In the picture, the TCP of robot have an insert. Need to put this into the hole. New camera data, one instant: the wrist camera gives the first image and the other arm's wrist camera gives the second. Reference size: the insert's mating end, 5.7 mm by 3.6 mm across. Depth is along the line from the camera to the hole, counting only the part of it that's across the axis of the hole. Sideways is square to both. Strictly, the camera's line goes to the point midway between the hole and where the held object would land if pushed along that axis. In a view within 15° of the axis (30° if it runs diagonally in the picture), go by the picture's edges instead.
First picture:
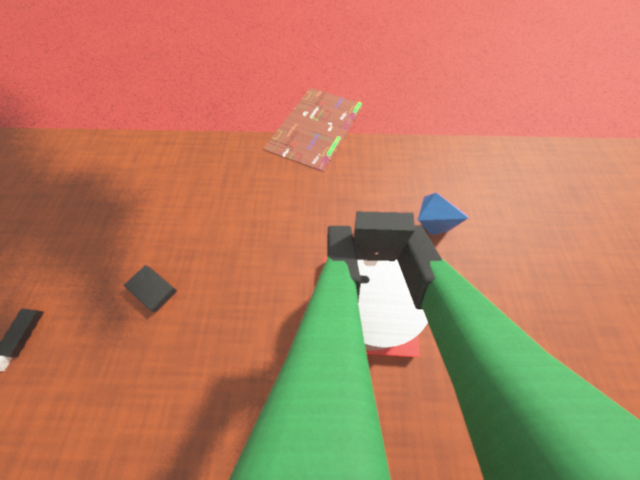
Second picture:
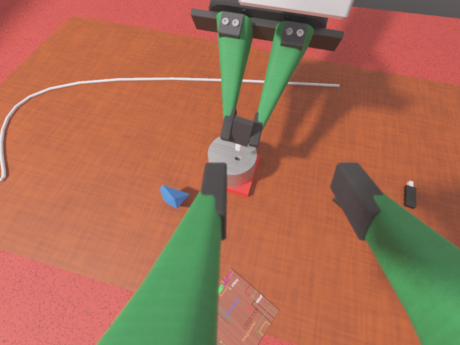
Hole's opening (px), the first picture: (363, 279)
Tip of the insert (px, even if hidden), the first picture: (369, 263)
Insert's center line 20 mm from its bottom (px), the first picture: (376, 245)
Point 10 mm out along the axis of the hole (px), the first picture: (366, 272)
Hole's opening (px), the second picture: (237, 158)
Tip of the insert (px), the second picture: (238, 149)
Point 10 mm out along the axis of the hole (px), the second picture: (238, 152)
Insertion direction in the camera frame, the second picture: [-0.01, 0.46, 0.89]
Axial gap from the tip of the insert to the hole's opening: 17.5 mm
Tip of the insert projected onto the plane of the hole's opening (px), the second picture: (237, 159)
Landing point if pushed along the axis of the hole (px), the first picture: (363, 276)
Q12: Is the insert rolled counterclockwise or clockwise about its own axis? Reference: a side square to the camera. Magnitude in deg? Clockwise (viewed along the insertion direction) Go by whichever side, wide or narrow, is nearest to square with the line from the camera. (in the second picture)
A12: Unclear from this view: somewhere between 46° clockwise and 2° counterclockwise. A closer look or another angle would help.
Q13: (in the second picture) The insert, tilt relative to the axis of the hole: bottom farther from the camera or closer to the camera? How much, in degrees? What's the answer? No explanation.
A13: 3° closer
